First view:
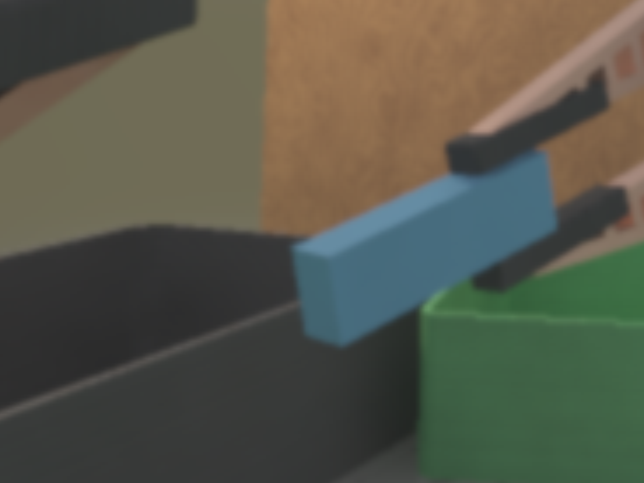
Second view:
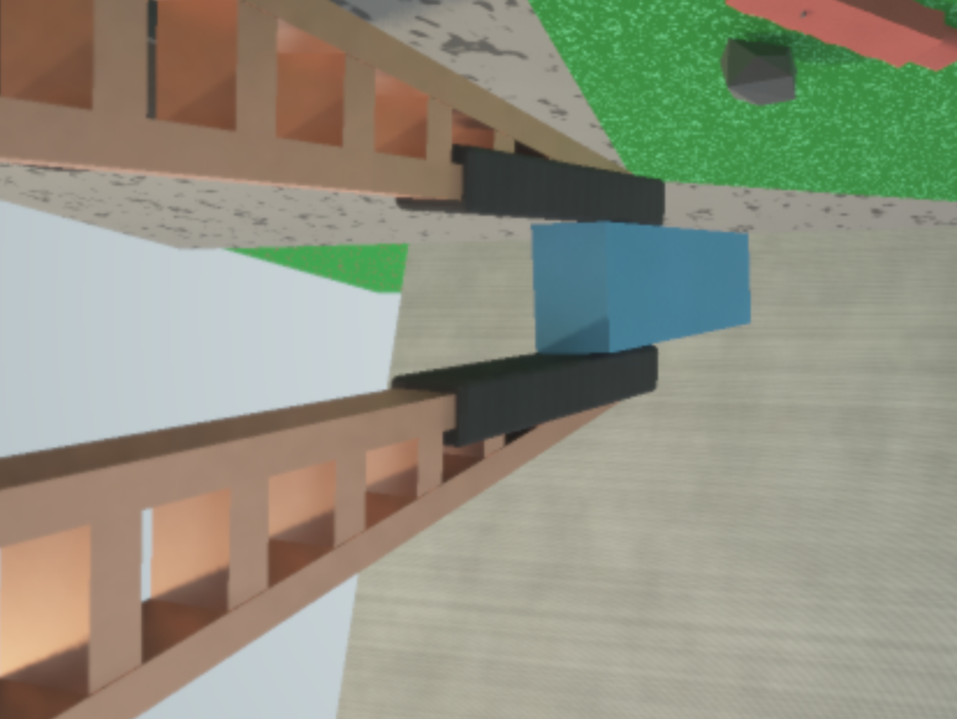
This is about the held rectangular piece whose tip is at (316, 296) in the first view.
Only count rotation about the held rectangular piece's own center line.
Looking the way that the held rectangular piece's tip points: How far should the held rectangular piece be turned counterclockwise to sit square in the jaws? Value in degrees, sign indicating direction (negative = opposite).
-5
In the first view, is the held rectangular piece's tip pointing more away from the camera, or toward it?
toward
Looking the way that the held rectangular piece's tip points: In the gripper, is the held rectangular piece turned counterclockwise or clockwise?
counterclockwise
